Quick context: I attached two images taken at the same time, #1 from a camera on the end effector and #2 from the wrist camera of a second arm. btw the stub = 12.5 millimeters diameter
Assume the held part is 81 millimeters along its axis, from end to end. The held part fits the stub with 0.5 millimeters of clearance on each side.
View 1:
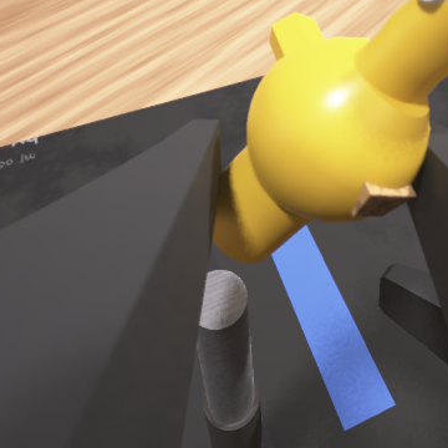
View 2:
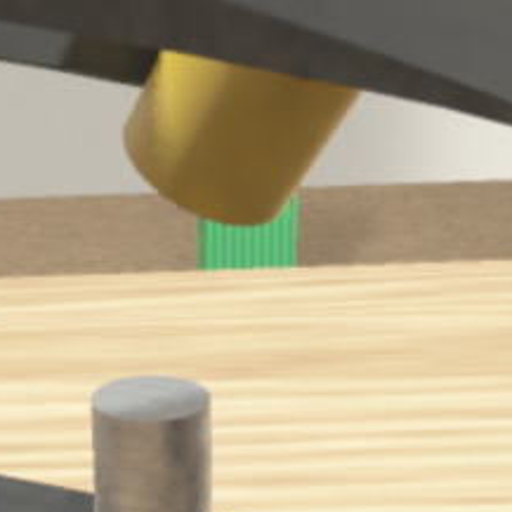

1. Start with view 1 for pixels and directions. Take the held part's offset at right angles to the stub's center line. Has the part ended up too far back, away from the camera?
Yes

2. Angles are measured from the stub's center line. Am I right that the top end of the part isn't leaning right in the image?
No

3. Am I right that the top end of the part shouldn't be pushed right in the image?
Yes

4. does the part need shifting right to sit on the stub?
no

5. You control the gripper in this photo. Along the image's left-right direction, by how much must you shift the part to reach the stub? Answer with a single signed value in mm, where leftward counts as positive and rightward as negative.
+5.9 mm
